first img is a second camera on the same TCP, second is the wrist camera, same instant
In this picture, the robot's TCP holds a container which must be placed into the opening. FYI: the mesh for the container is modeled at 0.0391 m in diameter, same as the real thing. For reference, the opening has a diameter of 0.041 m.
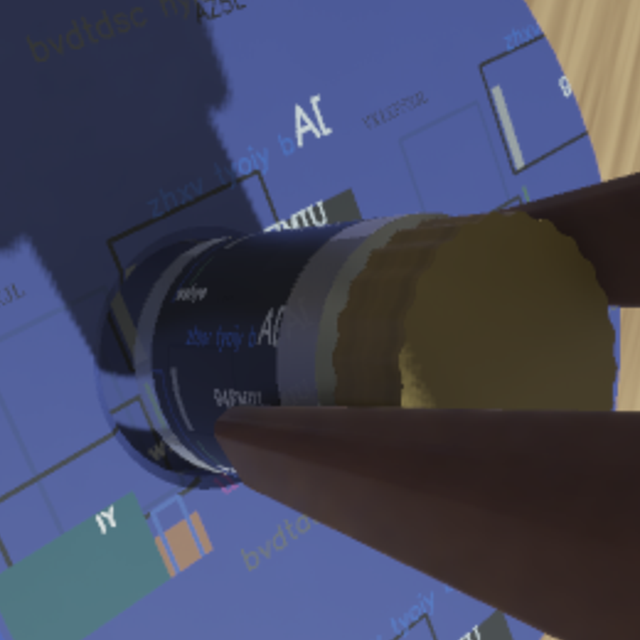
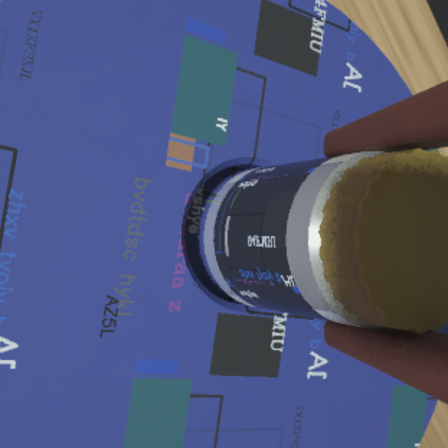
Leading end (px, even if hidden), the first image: (233, 354)
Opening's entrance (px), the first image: (213, 357)
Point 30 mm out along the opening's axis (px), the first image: (319, 362)
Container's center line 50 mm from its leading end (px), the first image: (441, 362)
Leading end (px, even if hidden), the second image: (262, 237)
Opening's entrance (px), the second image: (252, 234)
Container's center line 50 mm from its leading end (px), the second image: (384, 239)
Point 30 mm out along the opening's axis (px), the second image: (314, 235)
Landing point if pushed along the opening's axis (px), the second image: (253, 237)
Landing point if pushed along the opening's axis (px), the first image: (216, 353)
